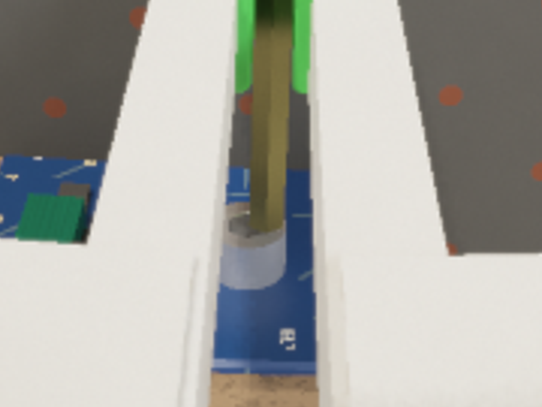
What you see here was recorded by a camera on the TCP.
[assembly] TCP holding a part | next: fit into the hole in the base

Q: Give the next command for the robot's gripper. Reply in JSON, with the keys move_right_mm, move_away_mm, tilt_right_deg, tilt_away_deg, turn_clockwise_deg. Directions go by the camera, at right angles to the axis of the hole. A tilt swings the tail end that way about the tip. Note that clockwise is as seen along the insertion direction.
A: {"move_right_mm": -2.6, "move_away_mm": 1.6, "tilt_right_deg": 0, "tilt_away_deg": 0, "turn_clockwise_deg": 0}
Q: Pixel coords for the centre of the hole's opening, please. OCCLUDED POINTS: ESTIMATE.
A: (247, 224)
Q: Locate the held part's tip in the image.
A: (266, 223)
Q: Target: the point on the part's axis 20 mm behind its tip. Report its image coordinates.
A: (270, 99)
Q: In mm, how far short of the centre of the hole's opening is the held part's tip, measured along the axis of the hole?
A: 2 mm
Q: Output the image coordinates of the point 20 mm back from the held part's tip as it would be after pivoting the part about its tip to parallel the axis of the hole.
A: (270, 99)
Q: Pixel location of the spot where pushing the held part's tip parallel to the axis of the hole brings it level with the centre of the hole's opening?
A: (266, 231)
